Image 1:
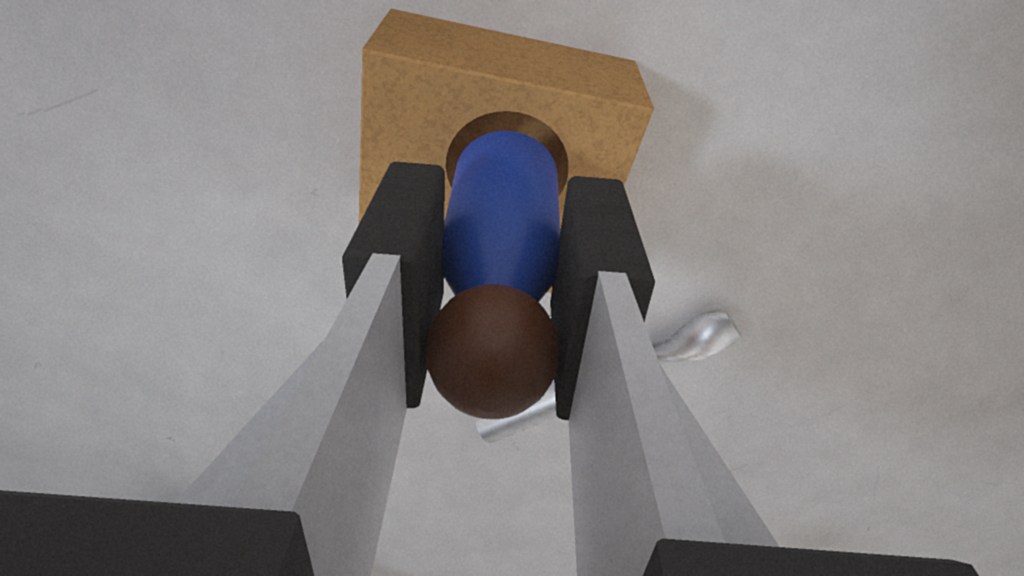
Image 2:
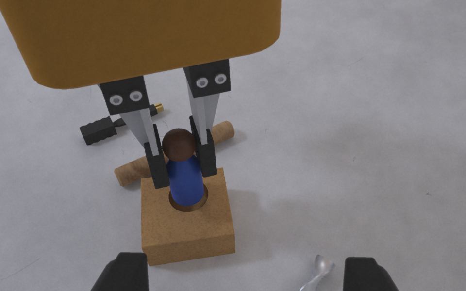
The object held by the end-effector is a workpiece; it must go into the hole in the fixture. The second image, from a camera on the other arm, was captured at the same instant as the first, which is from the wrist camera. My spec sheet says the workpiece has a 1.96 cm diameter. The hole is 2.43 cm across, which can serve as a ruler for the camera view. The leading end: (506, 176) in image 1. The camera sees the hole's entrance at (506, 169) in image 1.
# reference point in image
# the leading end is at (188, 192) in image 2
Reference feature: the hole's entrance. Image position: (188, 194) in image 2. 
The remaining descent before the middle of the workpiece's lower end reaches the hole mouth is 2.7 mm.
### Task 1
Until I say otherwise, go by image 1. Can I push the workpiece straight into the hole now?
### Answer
Yes. It's lined up and straight, so slide it straight in.
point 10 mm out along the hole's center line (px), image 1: (504, 197)
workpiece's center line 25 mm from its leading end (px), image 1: (500, 257)
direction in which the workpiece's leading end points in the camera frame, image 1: [0.04, -0.65, 0.76]
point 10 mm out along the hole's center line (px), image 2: (186, 185)
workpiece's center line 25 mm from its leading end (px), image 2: (183, 167)
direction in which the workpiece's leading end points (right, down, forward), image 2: [0.02, 0.64, 0.76]
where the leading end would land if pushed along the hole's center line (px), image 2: (188, 194)
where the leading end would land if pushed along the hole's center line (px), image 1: (506, 169)
